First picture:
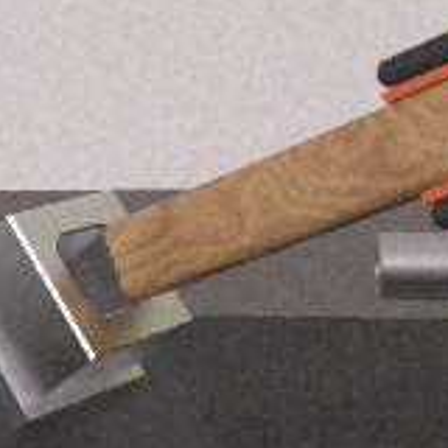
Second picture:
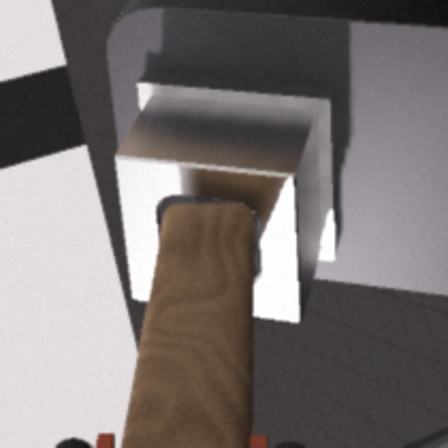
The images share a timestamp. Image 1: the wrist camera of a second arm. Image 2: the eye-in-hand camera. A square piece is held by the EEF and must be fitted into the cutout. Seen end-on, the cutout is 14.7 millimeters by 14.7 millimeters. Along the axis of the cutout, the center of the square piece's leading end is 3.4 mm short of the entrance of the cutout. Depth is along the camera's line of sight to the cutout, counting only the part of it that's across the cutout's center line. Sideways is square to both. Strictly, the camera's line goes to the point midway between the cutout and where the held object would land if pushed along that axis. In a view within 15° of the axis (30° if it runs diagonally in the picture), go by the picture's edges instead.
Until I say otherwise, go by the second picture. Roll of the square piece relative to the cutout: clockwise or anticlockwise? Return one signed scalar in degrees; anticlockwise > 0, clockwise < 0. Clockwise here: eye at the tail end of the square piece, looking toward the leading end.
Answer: -2

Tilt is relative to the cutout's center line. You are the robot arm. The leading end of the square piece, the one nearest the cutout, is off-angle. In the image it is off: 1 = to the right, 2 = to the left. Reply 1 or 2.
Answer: 2

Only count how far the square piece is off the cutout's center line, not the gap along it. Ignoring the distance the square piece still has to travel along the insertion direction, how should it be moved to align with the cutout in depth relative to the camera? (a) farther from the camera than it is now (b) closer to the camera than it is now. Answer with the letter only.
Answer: a

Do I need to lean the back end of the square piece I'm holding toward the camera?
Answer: No.

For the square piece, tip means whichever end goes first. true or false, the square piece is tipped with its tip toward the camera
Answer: false

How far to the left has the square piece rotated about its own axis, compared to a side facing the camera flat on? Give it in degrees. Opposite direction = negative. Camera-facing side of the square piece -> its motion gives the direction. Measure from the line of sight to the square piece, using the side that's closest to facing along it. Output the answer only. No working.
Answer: 5

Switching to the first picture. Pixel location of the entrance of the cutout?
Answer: (103, 268)

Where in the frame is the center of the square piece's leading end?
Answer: (132, 261)

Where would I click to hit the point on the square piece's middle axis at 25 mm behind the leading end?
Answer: (270, 206)

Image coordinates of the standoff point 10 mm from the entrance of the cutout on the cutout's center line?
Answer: (143, 236)

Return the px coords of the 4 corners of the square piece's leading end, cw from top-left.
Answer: (101, 230), (138, 225), (161, 291), (125, 298)

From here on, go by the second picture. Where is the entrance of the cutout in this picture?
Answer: (209, 241)

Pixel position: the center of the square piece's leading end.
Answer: (209, 242)

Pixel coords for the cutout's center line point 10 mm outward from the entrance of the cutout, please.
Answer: (189, 289)

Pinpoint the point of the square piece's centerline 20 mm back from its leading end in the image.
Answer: (201, 329)

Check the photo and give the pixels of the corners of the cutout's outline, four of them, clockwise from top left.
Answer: (156, 194), (255, 206), (260, 287), (165, 274)

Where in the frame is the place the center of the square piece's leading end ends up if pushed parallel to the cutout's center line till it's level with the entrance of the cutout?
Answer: (216, 226)

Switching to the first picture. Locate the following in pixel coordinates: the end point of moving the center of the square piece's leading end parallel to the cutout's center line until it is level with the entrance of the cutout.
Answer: (118, 271)
